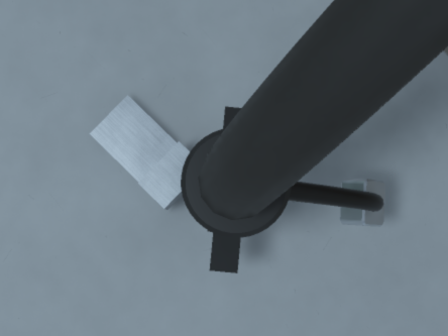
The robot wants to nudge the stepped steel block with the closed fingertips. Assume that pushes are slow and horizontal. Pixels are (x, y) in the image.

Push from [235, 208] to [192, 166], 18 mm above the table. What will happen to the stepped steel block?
It slides, and turns counterclockwise by about 25° (seen from above).
